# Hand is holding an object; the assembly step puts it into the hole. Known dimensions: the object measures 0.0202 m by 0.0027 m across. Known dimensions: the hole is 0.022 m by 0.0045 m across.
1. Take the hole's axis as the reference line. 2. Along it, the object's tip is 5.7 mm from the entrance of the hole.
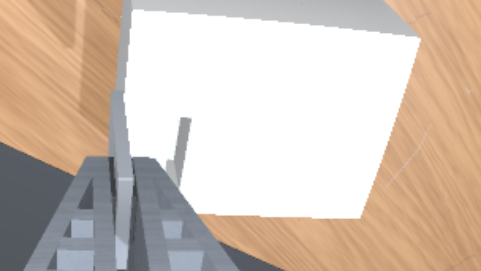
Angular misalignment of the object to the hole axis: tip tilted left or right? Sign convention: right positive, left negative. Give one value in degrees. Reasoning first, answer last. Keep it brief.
Tip at [115, 130]
30 mm back along its center line: [121, 206]
If it were straight, that would be at [119, 217]
The difference has a component of 3.7 px right
At about 5.33 px/mm, that's 3.7 / 5.33 = 0.7 mm
Its back end leans asin(0.7 / 30) = 1° that way, so its tip points left
Answer: -1
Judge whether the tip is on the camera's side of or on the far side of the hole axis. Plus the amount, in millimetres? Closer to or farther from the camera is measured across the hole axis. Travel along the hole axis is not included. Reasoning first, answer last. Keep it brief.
Tip at [115, 130], hole at [176, 157]
Gap along the axis ≈ 5.7 mm
Pushed straight in, it lands at [114, 117]
Its miss has a component of 46.6 px towards the camera
Scale that way ≈ 3.5 px/mm
Offset = 46.6 / 3.5 = 13.3 mm
Answer: 13.3 mm to the camera's side
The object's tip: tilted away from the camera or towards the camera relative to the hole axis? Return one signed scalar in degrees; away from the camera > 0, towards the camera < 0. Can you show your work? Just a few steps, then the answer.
Tip at [115, 130]
30 mm back along its center line: [121, 206]
If it were straight, that would be at [119, 217]
The difference has a component of 9.7 px towards the camera
At about 4.1 px/mm, that's 9.7 / 4.1 = 2.4 mm
Its back end leans asin(2.4 / 30) = 5° that way, so its tip points away from the camera
Answer: +5
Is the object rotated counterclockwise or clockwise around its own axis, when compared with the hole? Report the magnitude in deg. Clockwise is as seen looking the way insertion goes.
2 degrees counterclockwise
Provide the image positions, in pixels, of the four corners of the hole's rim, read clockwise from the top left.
[173, 118], [192, 119], [179, 192], [162, 192]
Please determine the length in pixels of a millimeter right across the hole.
4.1
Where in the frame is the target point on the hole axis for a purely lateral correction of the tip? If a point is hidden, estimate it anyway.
[179, 170]
